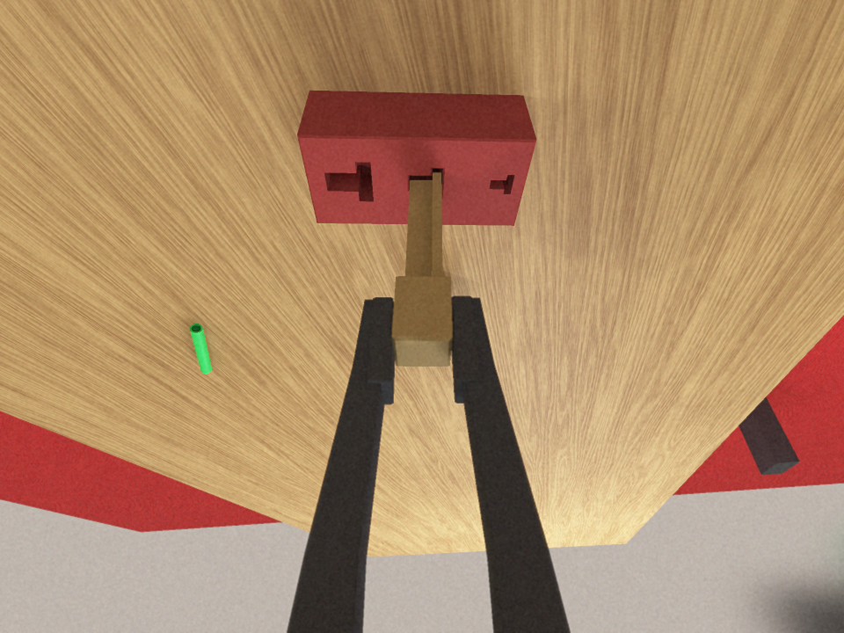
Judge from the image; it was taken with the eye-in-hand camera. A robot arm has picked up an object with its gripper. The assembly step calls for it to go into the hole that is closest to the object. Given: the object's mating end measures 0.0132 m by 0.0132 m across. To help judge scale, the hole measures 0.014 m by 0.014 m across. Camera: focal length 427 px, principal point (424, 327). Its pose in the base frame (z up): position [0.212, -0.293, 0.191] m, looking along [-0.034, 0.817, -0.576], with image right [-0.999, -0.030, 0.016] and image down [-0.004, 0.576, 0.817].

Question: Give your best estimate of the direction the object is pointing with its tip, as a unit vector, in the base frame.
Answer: [-0.03, -0.03, -1.00]
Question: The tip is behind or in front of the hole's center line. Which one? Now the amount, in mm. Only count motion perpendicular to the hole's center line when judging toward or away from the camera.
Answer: Behind, 0.8 mm
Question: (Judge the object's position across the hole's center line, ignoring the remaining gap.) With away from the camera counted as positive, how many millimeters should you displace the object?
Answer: -0.8 mm
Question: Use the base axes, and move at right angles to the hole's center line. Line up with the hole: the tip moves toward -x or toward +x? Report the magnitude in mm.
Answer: 0.0 mm
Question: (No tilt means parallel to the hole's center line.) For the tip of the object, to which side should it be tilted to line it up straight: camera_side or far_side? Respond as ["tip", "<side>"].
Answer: ["tip", "far_side"]
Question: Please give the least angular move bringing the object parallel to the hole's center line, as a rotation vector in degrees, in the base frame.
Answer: [2, -2, 0]
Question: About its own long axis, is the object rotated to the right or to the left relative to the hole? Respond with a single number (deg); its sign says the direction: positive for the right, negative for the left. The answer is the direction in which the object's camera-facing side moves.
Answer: -2
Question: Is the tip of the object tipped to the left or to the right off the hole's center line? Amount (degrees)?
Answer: Right, 2°
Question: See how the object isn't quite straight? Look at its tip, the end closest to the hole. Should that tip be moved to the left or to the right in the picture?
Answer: Left
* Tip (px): (425, 185)
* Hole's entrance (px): (425, 183)
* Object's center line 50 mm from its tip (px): (423, 275)
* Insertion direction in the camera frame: [-0.02, -0.82, 0.58]
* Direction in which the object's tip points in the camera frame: [0.01, -0.83, 0.55]
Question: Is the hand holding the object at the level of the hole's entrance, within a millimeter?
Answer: Yes
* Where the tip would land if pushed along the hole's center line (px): (425, 185)
